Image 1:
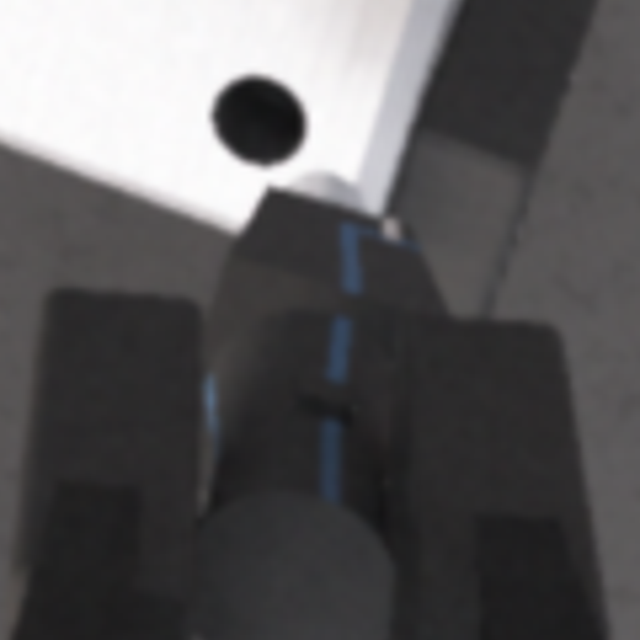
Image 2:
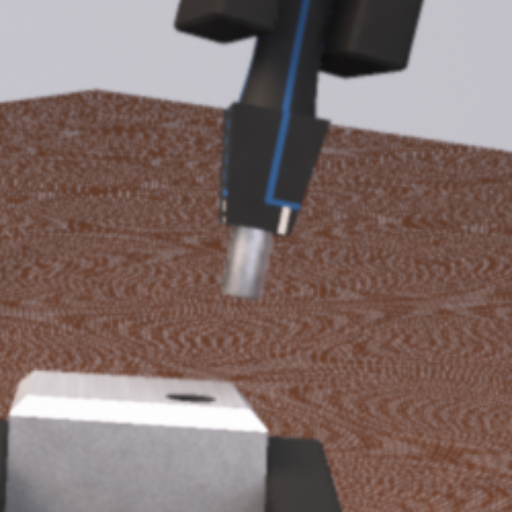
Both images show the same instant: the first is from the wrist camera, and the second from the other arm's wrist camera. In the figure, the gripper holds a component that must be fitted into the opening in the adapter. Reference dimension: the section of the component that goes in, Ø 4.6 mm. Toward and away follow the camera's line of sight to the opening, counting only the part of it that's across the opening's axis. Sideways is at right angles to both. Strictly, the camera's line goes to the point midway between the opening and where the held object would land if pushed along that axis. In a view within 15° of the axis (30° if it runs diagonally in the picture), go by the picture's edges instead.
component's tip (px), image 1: (321, 208)
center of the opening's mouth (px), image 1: (259, 121)
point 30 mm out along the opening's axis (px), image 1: (123, 371)
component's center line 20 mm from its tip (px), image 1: (306, 387)
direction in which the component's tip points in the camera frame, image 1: [0.16, -0.24, 0.96]
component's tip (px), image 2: (240, 296)
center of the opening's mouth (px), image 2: (190, 398)
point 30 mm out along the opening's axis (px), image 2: (200, 134)
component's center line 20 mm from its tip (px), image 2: (273, 127)
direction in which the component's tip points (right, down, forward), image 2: [-0.21, 0.98, -0.08]
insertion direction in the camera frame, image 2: [-0.04, 1.00, -0.04]
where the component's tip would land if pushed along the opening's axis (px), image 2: (236, 397)
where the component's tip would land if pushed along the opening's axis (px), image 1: (364, 119)
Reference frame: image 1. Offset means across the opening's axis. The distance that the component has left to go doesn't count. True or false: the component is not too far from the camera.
True
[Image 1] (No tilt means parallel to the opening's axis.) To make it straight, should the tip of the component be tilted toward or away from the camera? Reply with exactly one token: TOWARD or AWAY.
TOWARD
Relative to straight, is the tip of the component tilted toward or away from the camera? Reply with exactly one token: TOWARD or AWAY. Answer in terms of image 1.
AWAY
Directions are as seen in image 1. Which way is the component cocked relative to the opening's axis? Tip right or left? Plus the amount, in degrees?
8° left
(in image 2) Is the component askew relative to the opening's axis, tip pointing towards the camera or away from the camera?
towards
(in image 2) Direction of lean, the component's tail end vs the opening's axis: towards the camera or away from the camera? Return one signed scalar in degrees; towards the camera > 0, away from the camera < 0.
-4
